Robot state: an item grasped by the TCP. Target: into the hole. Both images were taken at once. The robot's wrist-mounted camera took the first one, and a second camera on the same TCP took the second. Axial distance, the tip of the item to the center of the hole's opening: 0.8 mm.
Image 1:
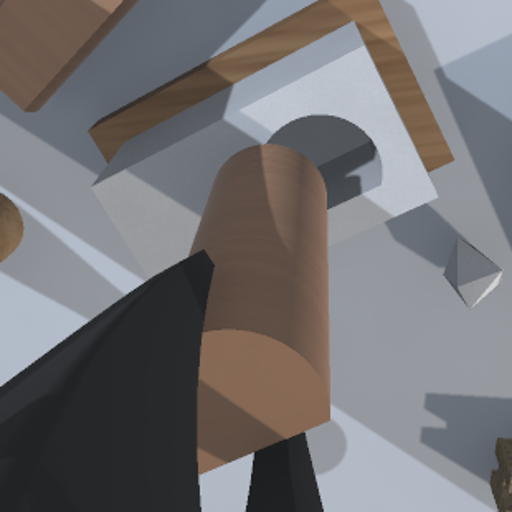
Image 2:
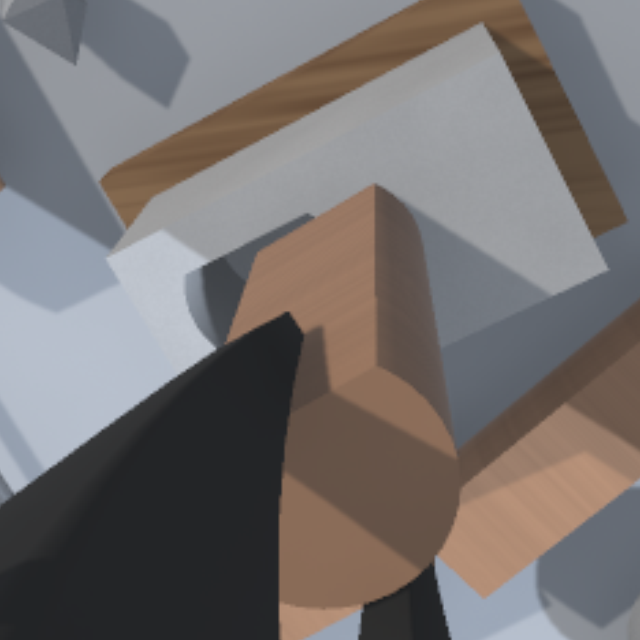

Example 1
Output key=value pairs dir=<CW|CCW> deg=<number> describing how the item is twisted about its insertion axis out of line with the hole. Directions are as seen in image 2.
dir=CCW deg=3

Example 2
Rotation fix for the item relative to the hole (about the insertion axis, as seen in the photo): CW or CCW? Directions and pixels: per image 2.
CW

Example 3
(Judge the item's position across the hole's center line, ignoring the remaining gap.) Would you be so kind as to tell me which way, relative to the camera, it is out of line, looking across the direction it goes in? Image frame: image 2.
Toward the camera

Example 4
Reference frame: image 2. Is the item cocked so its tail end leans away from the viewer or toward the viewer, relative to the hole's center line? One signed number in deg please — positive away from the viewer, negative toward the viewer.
-2

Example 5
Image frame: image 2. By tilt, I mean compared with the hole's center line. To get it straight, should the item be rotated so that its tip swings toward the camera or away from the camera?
Toward the camera
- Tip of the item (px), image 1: (268, 198)
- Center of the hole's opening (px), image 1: (319, 175)
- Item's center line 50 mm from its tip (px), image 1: (253, 296)
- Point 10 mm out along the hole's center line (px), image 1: (319, 188)
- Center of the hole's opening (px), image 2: (270, 288)
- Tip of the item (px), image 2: (340, 257)
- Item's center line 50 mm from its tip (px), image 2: (330, 361)
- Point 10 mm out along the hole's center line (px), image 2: (264, 308)
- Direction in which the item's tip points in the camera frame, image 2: [0.06, -0.27, 0.96]
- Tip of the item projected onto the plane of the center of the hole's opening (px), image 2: (340, 256)
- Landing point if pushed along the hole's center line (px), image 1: (269, 197)

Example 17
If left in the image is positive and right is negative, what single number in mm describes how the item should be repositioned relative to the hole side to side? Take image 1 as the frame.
-12.4 mm

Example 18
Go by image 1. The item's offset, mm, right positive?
-12.4 mm
